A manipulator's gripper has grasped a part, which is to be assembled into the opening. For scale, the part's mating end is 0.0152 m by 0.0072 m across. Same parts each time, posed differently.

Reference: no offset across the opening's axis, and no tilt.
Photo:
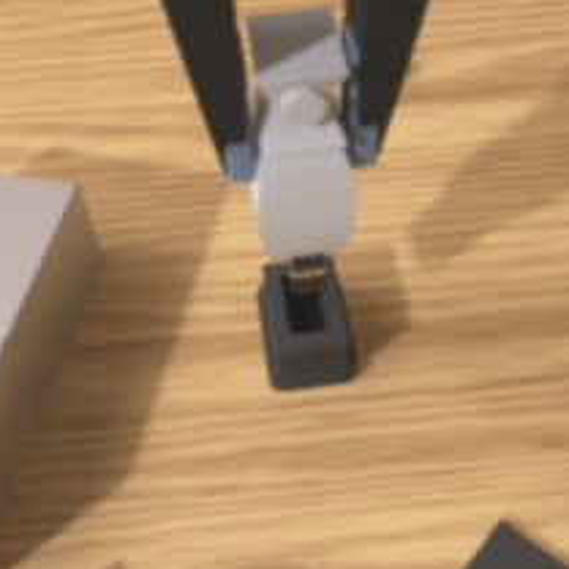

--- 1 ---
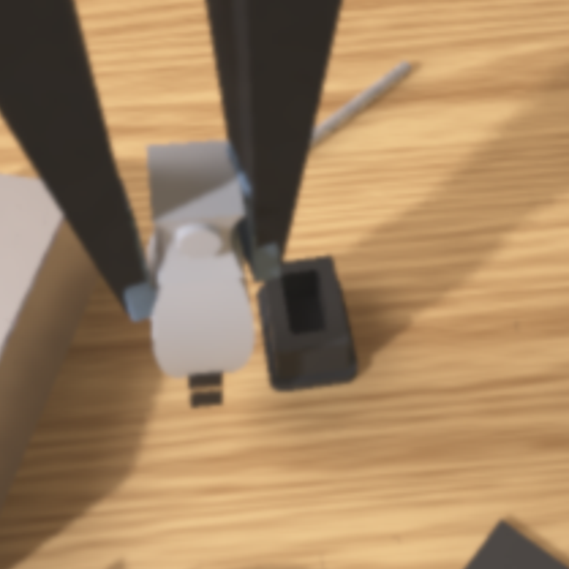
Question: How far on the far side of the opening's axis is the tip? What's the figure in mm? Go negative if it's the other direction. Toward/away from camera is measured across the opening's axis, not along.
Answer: -17
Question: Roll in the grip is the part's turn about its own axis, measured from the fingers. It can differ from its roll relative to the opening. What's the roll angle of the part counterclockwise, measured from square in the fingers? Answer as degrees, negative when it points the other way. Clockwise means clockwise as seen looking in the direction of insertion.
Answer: -12

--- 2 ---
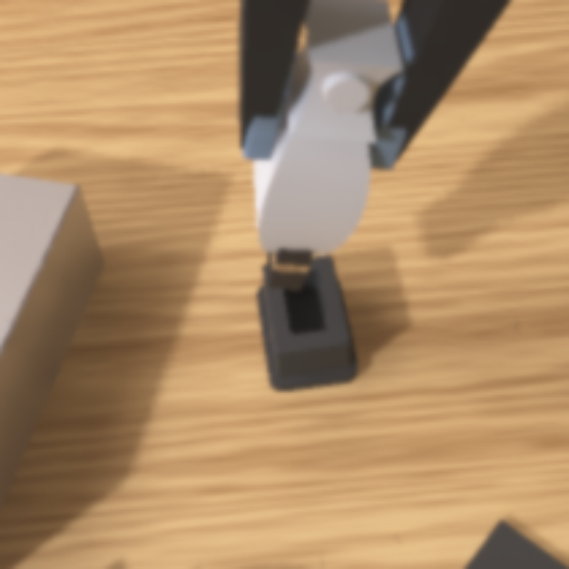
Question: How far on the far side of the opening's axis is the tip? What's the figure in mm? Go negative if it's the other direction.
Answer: -3
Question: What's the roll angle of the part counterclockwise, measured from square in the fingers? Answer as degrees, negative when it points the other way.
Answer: 0

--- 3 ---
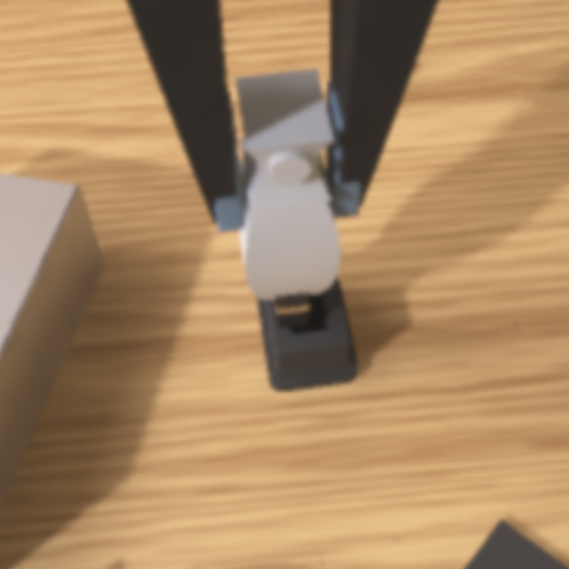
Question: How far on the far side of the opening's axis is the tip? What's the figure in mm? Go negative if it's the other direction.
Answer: -1
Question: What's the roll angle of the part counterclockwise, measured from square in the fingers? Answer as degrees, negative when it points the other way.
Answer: 0

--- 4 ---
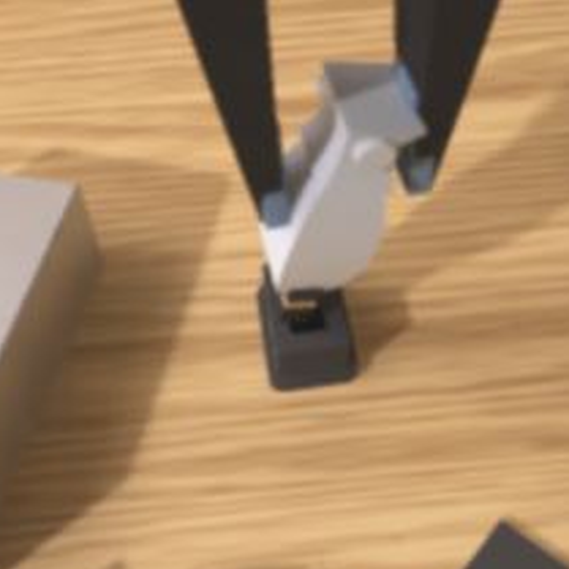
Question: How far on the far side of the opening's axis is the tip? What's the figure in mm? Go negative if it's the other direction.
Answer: -1
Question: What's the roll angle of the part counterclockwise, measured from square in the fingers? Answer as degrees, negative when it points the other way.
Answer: -1

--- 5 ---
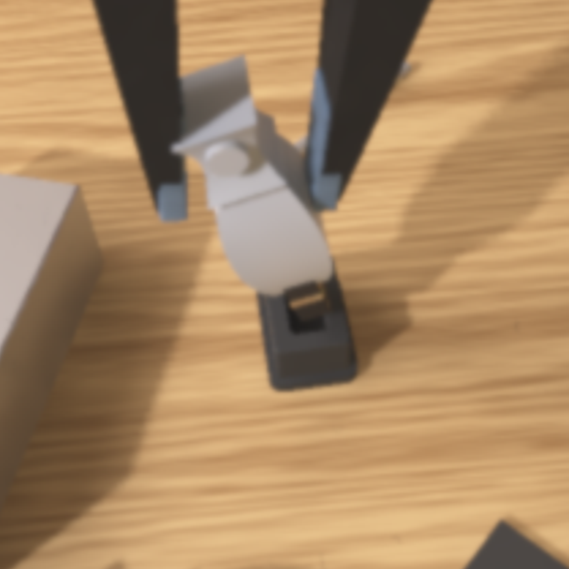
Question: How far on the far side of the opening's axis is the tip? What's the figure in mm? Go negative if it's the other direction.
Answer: -2
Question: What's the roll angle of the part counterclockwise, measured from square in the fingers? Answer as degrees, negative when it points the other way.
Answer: 0
